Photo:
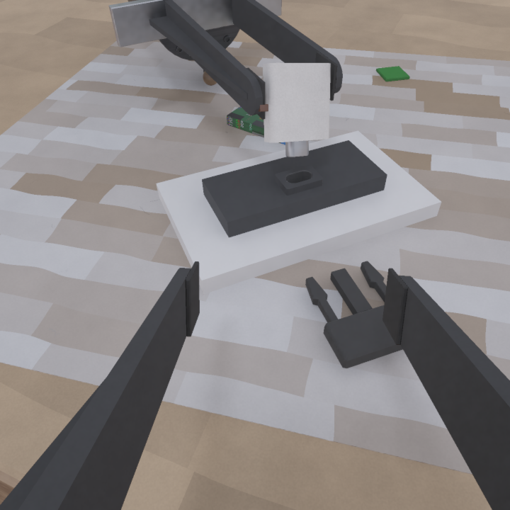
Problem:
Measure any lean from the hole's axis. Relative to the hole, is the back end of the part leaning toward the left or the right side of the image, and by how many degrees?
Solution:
Toward the left side, 3 degrees

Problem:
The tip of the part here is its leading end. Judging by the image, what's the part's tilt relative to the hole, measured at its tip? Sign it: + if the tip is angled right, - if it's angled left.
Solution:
3°

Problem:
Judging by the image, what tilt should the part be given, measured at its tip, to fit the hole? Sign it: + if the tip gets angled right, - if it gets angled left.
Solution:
-3°

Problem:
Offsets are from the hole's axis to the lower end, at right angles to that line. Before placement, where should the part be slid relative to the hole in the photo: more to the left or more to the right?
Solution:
It should be slid more to the right.

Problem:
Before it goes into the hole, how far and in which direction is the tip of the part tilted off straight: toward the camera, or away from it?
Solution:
26° toward the camera

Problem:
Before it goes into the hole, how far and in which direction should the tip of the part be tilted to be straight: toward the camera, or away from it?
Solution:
26° away from the camera
